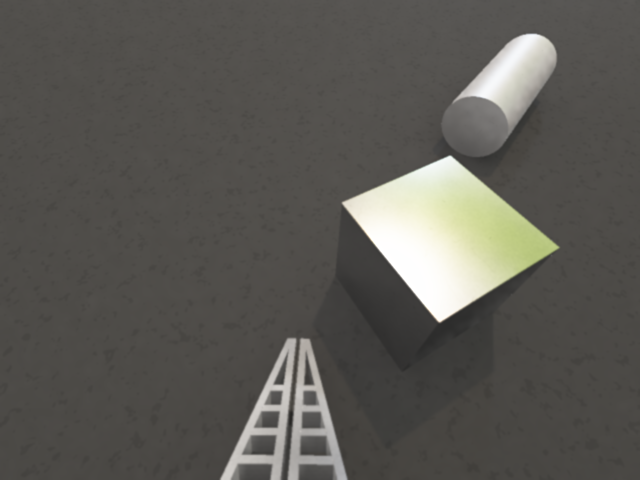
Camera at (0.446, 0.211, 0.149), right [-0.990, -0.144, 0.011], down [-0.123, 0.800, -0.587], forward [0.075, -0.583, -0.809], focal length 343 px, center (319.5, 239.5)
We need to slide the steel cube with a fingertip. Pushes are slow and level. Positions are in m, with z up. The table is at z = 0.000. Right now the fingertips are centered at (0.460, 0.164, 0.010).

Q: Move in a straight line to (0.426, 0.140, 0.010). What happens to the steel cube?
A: It slides along with almost no turn.
